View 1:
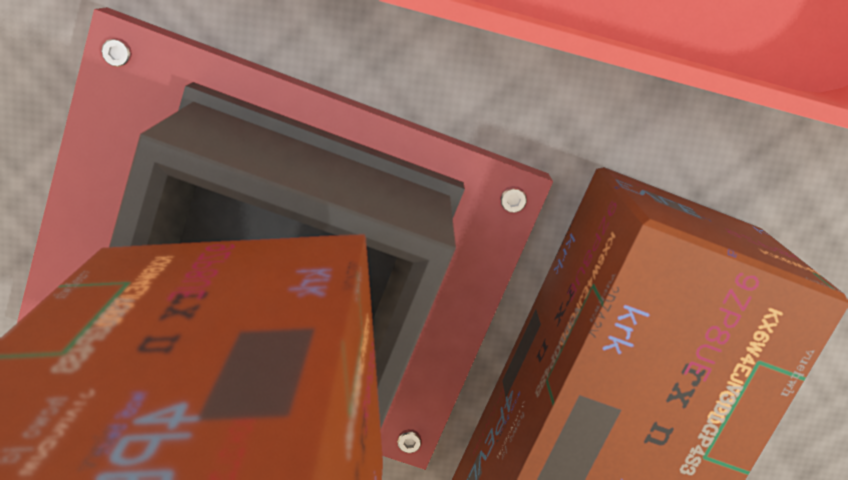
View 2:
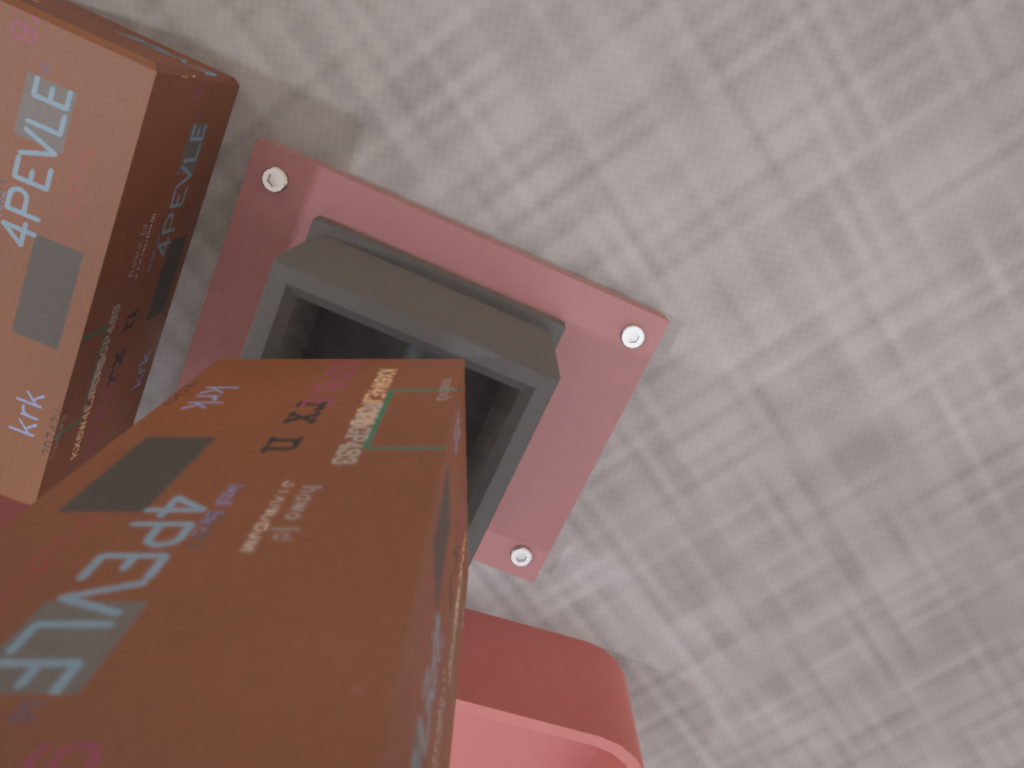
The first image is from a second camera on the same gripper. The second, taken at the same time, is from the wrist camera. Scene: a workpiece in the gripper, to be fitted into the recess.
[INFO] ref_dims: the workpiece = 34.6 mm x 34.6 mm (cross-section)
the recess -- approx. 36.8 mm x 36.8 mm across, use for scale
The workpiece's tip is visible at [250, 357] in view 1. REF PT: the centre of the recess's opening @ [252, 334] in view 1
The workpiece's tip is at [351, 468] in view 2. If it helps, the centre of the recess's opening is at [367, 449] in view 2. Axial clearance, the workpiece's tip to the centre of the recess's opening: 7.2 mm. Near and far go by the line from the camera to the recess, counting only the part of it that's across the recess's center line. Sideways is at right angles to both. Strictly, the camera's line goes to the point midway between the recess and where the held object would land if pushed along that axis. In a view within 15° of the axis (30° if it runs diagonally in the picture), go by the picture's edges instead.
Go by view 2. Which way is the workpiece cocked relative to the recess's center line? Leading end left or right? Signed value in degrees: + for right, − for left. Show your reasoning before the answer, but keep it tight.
Leading end at [351, 468]
50 mm back along its center line: [235, 709]
If it were straight, that would be at [235, 709]
The difference has a component of 0.0 px right
At about 11.63 px/mm, that's 0.0 / 11.63 = 0.0 mm
Its rear end leans asin(0.0 / 50) = 0° that way
Answer: 0
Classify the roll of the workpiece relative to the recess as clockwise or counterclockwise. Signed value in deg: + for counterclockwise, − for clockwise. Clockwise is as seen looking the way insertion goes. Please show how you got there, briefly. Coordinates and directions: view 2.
Across its leading end, its midline runs from [241, 468] to [460, 468]
Matched to the recess, that would run from [246, 427] to [452, 507]
So it's rolled about 24° counterclockwise
Answer: 24
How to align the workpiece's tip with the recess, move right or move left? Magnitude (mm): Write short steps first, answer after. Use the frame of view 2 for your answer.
Leading end at [351, 468], recess at [367, 449]
Gap along the axis ≈ 7.2 mm
Pushed straight in, it lands at [360, 449]
Its miss has a component of 6.7 px left
Scale that way ≈ 6.37 px/mm
Offset = 6.7 / 6.37 = 1.1 mm
Answer: Right, 1.1 mm
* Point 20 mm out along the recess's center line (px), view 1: [220, 403]
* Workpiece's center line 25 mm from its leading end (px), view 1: [205, 460]
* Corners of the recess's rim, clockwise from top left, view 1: [163, 177], [413, 266], [330, 473], [99, 399]
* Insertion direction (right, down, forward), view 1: [0.00, -0.32, 0.95]
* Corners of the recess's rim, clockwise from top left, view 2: [294, 299], [520, 393], [431, 582], [221, 502]
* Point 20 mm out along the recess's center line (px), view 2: [340, 509]
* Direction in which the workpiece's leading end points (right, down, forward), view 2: [0.00, -0.32, 0.95]
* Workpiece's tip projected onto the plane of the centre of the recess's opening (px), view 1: [259, 335]
